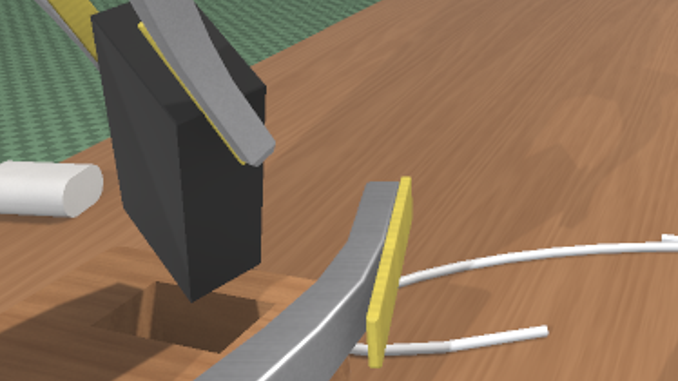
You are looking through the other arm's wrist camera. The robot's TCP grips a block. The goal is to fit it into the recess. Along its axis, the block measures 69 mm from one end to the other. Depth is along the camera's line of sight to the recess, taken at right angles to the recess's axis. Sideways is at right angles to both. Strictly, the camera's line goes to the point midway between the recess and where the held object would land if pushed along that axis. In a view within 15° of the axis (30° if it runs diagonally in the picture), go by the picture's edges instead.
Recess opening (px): [185, 314]
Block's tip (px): [191, 236]
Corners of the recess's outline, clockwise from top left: [90, 326], [155, 280], [276, 303], [219, 353]
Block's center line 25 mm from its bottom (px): [187, 179]
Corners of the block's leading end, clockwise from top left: [123, 208], [192, 175], [260, 264], [191, 303]
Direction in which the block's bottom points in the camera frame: [-0.22, 0.63, 0.75]
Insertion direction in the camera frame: [0.00, 0.95, 0.32]
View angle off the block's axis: 32°
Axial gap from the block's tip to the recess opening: 18.7 mm
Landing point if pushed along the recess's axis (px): [200, 302]
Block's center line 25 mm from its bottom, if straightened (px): [179, 143]

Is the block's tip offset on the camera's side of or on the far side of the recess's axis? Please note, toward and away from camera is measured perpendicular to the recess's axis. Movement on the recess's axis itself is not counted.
Far side

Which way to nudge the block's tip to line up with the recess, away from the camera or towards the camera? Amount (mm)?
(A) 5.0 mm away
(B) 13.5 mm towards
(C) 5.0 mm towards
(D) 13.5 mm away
C

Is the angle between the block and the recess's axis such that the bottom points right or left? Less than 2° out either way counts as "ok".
ok

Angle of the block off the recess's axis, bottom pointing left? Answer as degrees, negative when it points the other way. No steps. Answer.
1

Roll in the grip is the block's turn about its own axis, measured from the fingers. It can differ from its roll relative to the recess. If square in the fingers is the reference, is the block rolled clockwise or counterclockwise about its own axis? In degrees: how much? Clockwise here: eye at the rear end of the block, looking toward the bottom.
Clockwise, 4°

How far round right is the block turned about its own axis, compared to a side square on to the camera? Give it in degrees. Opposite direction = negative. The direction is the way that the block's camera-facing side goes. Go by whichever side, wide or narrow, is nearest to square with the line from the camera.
27

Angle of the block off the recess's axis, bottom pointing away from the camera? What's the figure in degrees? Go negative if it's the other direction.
34

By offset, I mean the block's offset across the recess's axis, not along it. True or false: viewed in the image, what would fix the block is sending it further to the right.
False

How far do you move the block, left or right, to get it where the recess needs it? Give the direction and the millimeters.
3.8 mm left

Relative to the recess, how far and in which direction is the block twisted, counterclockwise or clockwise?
It's twisted 25° clockwise.
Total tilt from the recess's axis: 34°
